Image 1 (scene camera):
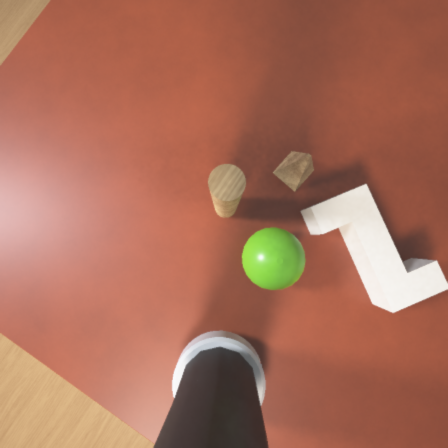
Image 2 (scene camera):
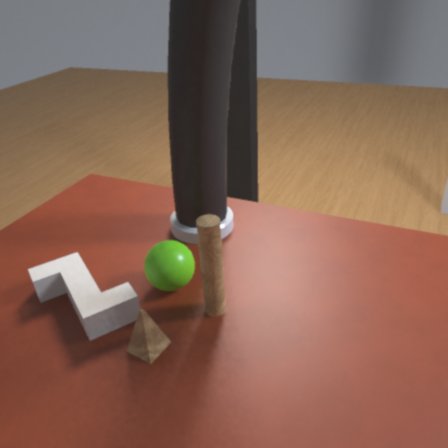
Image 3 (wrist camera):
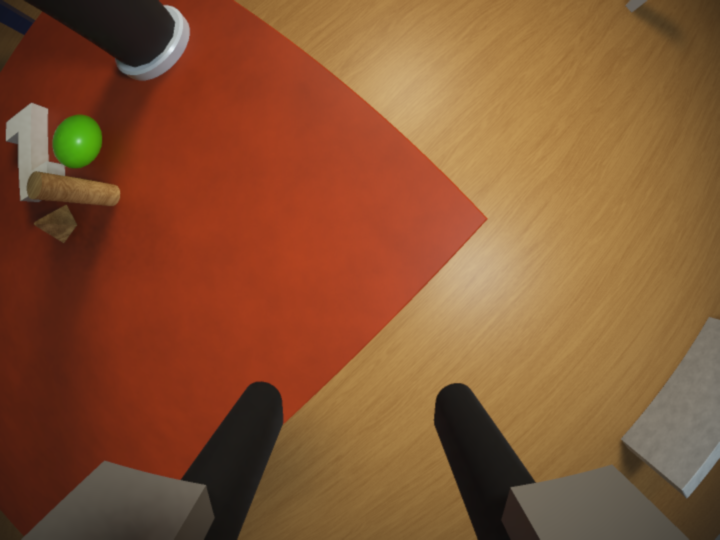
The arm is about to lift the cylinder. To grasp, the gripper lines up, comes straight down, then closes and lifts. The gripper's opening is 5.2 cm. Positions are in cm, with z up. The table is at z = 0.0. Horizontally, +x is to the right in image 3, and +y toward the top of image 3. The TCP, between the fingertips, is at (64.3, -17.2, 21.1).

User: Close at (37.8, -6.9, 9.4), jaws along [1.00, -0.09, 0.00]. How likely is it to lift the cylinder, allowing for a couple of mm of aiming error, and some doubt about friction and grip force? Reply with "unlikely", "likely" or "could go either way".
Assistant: likely
